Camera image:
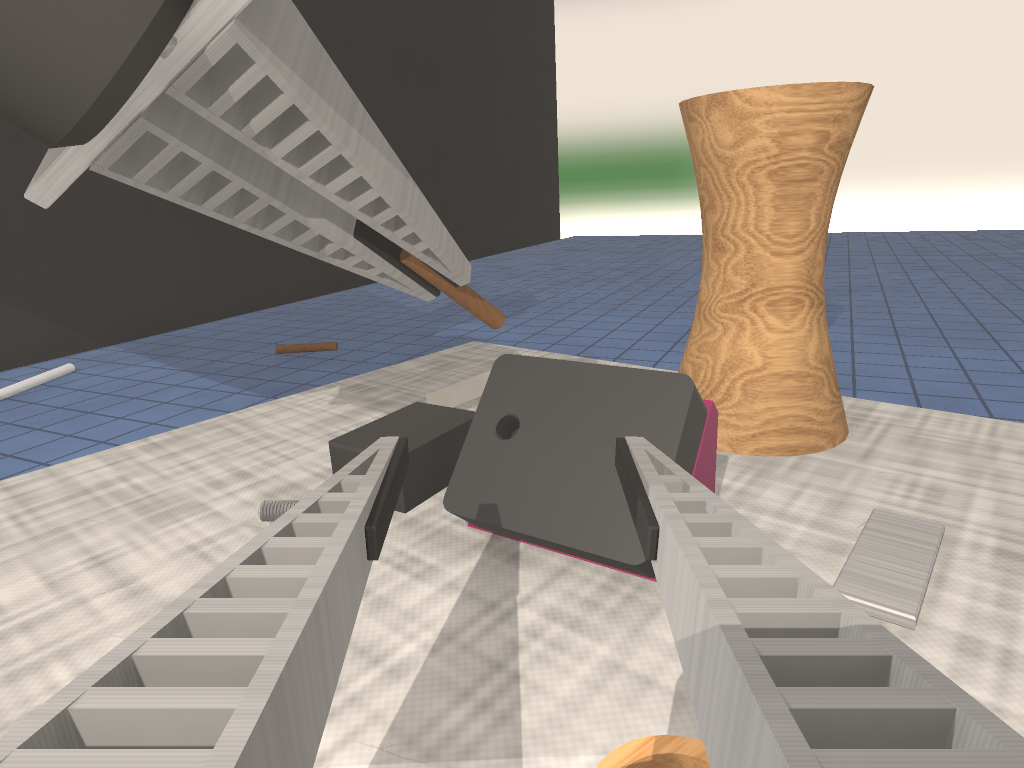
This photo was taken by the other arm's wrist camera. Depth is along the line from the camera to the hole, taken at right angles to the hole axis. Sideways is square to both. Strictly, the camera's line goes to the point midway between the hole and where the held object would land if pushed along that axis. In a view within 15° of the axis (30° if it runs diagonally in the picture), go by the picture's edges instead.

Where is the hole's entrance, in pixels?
(507, 426)

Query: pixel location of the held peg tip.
(498, 321)

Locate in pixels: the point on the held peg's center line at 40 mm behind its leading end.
(421, 263)

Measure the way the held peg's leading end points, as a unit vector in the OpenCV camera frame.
[0.60, 0.40, 0.69]

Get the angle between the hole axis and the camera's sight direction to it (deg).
36°

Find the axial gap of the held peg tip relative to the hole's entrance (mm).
4 mm

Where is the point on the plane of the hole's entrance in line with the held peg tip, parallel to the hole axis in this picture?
(503, 327)

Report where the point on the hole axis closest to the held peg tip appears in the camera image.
(501, 422)

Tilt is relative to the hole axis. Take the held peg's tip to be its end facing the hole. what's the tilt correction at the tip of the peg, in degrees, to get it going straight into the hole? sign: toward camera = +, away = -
-8°

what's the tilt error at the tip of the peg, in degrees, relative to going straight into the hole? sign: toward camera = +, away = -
+8°

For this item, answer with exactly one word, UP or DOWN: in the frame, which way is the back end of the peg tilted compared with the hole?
DOWN

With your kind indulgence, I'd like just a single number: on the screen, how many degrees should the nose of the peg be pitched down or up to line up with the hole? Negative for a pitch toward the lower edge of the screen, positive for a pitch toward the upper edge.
-7°

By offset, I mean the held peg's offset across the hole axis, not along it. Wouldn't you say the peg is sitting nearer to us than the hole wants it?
No

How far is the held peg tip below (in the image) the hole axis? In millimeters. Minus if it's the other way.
-24

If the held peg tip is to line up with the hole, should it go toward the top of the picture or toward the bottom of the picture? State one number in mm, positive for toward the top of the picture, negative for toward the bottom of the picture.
-24
